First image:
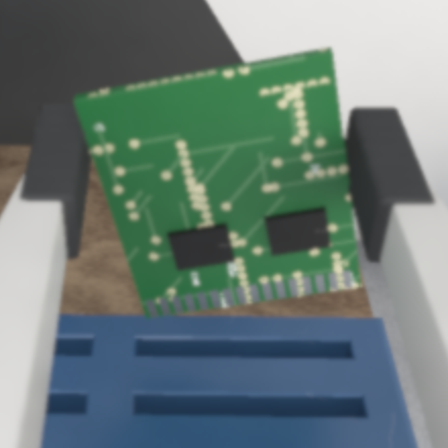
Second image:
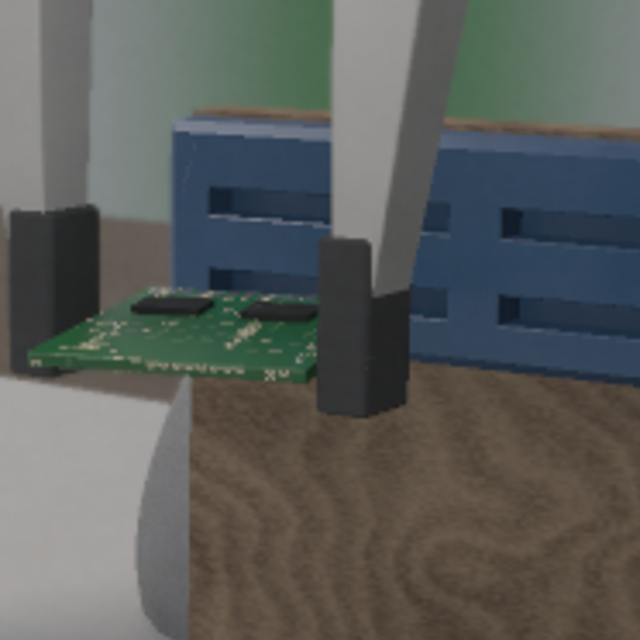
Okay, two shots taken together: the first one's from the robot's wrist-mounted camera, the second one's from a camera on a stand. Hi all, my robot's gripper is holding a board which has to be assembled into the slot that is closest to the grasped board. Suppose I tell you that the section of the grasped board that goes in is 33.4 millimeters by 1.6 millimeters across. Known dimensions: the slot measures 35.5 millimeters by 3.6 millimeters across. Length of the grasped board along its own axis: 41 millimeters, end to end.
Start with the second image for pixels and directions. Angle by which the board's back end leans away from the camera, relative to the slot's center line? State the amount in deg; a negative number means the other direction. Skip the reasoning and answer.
-12

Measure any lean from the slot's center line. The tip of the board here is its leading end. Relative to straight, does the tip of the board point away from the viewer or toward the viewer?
away

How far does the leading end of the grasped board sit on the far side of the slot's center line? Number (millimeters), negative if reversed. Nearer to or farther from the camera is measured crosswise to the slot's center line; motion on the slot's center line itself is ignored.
0

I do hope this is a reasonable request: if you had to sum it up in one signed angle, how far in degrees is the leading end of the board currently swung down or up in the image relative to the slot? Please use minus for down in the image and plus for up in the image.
+6°

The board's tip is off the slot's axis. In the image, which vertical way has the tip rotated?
Up
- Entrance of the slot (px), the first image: (243, 347)
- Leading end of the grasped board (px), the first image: (251, 300)
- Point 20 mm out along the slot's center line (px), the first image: (252, 260)
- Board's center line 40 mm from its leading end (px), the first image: (201, 80)
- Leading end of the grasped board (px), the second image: (273, 299)
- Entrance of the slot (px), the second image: (323, 293)
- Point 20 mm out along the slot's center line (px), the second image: (243, 313)
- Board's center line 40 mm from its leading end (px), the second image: (166, 366)
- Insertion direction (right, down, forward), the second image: [0.58, -0.15, 0.80]
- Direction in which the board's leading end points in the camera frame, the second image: [0.38, -0.22, 0.90]
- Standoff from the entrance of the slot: 12 mm
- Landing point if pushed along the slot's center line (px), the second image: (321, 288)
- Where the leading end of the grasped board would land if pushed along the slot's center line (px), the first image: (246, 350)
